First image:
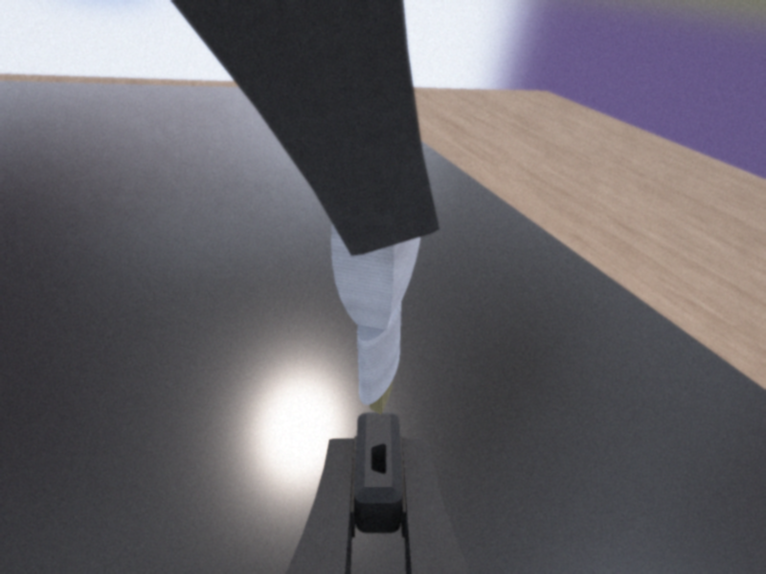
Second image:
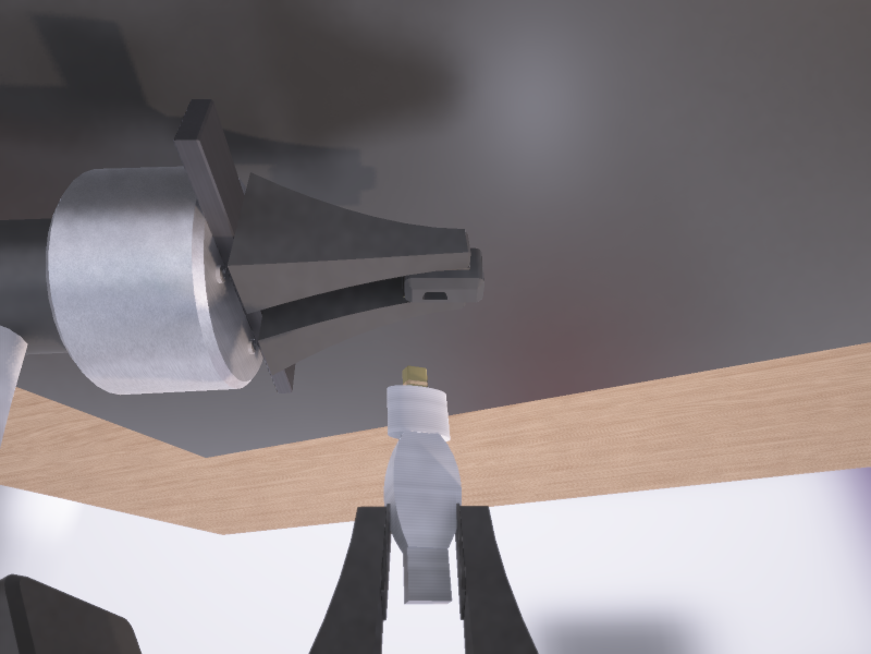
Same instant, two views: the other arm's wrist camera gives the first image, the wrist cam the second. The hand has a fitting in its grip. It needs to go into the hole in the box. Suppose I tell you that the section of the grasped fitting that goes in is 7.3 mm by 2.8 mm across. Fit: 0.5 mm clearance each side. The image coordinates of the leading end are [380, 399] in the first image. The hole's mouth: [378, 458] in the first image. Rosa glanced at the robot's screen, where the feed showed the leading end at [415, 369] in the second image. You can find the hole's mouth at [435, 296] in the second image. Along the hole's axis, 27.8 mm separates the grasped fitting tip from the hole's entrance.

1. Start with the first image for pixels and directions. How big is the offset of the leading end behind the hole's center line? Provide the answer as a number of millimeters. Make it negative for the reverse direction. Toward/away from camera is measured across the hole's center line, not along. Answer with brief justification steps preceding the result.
The first image: leading end at [380, 399], hole at [378, 458]
The second image: leading end at [415, 369], hole at [435, 296]
Let g be the gap along the axis, d the offset away from the first image's camera, and s the offset to the right in the first image
s ≈ 0.3 mm
In the first image it looks 10.6 mm out along the axis: 0.56 g + 0.83 d = 10.6
In the second image it looks 20.6 mm out along the axis: 0.74 g + 0.02 d + 0.67 s = 20.6
Solving: g = 27.7 mm, d = -5.9 mm
=> -5.9
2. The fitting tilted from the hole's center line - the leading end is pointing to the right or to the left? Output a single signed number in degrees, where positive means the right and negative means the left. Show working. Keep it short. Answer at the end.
Leading end at [380, 399]
30 mm back along its center line: [380, 264]
If it were straight, that would be at [380, 269]
The difference has a component of 0.0 px to the right
At about 6.45 px/mm, that's 0.0 / 6.45 = 0.0 mm
Its tail end leans asin(0.0 / 30) = 0° that way
=> 0
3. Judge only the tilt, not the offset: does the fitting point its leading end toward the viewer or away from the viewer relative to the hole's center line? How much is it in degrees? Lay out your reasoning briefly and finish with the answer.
Leading end at [380, 399]
30 mm back along its center line: [380, 264]
If it were straight, that would be at [380, 269]
The difference has a component of 5.5 px away from the viewer
At about 3.52 px/mm, that's 5.5 / 3.52 = 1.6 mm
Its tail end leans asin(1.6 / 30) = 3° that way, so its leading end points toward the viewer
=> 3° toward
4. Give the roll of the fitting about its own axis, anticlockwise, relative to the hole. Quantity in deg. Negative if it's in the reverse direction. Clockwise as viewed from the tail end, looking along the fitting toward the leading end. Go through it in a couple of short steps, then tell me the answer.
Across its leading end, its midline runs from [373, 398] to [387, 401]
Matched to the hole, that would run from [372, 399] to [387, 399]
So it's rolled about 18° clockwise
=> -18
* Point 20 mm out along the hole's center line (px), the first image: [378, 402]
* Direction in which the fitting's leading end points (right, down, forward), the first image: [0.00, 0.84, 0.55]
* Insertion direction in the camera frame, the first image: [0.00, 0.81, 0.59]
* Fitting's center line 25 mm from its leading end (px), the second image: [420, 450]
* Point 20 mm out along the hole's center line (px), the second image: [436, 346]
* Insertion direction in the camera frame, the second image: [-0.01, -0.79, 0.62]
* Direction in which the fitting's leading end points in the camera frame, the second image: [-0.06, -0.78, 0.62]
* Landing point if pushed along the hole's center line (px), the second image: [416, 296]
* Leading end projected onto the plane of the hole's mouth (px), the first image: [379, 481]
